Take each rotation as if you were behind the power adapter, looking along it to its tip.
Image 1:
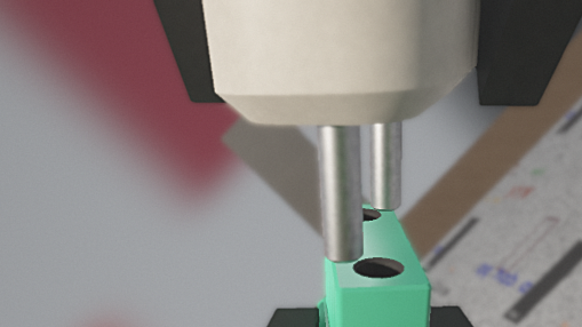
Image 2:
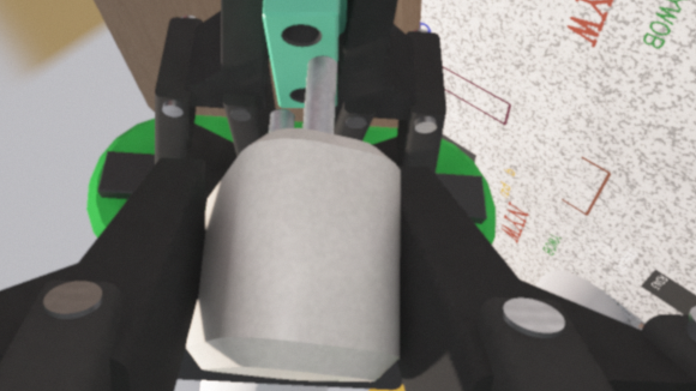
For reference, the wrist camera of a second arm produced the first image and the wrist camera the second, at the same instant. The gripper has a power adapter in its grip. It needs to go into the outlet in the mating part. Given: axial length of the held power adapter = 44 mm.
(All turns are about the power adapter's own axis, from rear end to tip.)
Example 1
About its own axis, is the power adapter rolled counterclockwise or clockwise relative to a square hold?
Clockwise
